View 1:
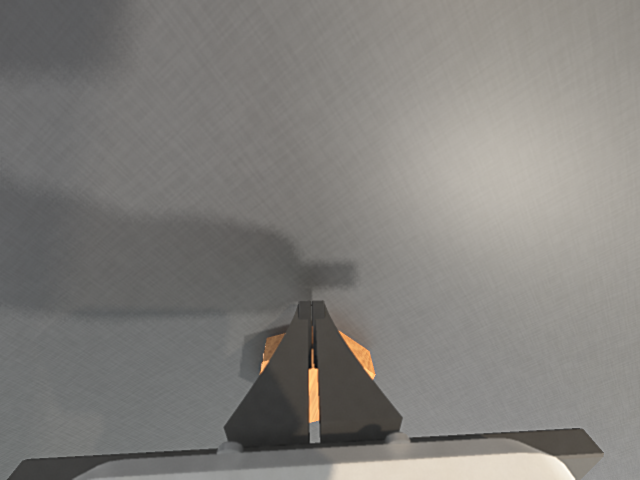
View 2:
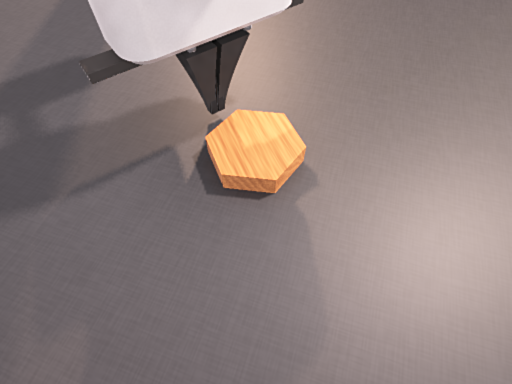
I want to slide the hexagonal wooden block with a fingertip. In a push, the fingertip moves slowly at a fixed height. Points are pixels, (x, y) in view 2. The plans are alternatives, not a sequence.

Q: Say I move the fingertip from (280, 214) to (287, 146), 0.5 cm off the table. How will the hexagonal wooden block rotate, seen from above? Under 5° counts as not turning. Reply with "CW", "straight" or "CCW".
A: CCW

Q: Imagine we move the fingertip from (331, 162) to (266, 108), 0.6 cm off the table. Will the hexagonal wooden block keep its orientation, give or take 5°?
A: No.

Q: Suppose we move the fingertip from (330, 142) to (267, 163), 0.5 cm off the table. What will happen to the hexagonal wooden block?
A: It slides, and turns clockwise by about 25° (seen from above).

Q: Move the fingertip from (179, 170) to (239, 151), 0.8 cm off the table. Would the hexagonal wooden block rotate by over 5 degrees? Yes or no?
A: No

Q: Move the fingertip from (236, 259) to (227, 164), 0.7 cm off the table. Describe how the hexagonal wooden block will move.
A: It slides, and turns clockwise by about 20° (seen from above).

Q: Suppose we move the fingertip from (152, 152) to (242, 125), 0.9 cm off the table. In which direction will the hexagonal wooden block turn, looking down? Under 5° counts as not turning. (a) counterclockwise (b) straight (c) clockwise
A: c

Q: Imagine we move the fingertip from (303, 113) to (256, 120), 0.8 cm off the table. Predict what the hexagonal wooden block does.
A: It slides, and turns counterclockwise by about 25° (seen from above).

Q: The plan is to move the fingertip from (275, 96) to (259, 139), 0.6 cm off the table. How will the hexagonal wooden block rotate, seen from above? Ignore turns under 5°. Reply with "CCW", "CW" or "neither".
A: neither

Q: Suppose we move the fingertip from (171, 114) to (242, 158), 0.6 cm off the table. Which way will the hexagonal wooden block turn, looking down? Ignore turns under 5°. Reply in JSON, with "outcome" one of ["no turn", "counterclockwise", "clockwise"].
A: {"outcome": "counterclockwise"}

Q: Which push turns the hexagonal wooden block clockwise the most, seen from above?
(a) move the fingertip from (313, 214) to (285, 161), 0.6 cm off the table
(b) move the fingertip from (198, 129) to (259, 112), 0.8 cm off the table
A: (b)

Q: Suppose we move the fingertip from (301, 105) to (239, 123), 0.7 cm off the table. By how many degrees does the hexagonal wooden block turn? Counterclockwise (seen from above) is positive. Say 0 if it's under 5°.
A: 21

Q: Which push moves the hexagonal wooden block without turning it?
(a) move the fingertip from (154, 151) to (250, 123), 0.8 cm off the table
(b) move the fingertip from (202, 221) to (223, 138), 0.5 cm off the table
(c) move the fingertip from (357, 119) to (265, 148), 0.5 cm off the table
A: (c)
